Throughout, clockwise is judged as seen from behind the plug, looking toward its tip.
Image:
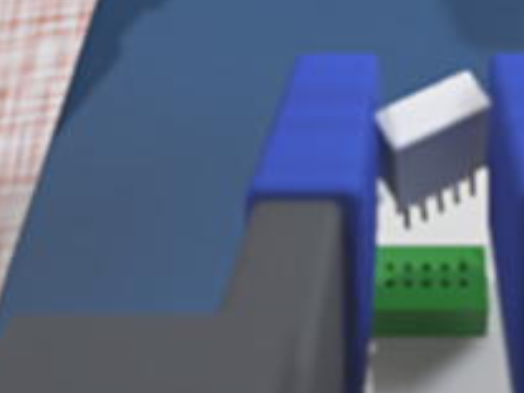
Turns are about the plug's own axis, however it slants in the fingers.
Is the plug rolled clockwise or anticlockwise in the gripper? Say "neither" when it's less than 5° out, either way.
Anticlockwise
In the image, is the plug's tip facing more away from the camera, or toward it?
Away
